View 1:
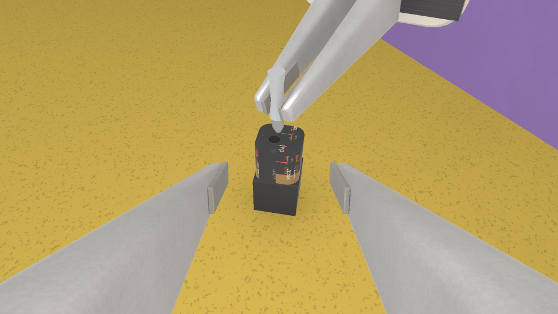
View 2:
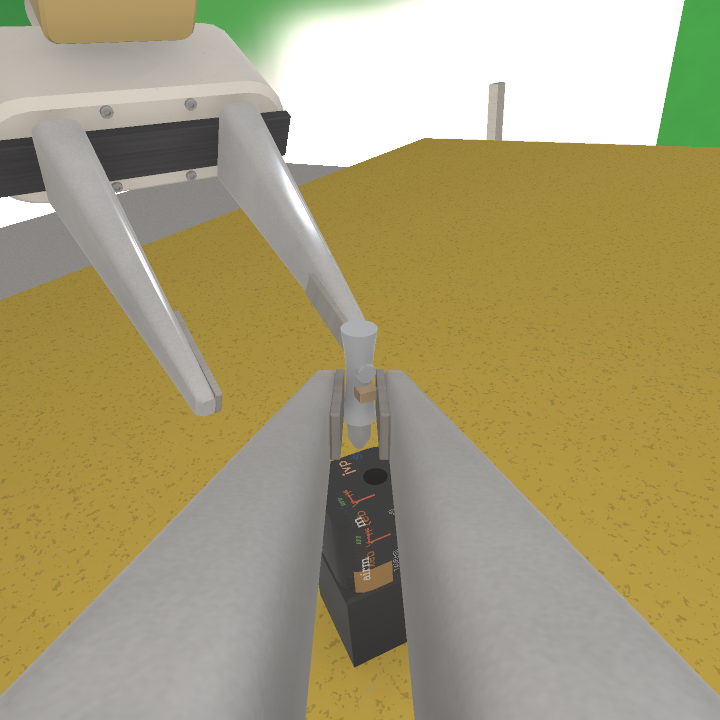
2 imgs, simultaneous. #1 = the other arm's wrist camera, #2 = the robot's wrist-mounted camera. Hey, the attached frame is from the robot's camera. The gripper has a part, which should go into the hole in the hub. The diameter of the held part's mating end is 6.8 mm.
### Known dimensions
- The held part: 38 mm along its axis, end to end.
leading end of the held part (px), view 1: (278,131)
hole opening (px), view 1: (274,139)
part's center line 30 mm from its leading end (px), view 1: (276,85)
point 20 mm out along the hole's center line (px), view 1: (275,113)
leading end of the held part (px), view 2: (359,445)
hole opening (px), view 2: (375,476)
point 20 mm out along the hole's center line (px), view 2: (371,421)
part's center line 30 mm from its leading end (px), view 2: (359,355)
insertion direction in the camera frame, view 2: [0.06, 0.86, 0.50]
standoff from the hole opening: 10 mm
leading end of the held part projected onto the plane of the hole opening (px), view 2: (361,471)
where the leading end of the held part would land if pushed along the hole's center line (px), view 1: (277,143)

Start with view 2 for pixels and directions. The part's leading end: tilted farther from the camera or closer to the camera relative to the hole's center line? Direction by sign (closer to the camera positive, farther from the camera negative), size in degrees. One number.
0

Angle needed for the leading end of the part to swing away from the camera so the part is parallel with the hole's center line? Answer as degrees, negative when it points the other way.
0

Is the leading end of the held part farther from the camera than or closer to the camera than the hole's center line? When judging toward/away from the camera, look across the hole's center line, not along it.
farther

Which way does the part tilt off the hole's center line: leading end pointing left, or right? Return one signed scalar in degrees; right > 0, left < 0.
-4

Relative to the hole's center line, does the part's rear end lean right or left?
right

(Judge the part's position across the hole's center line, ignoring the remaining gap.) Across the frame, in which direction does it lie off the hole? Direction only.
left

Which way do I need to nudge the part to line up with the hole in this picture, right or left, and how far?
Right, 4 mm
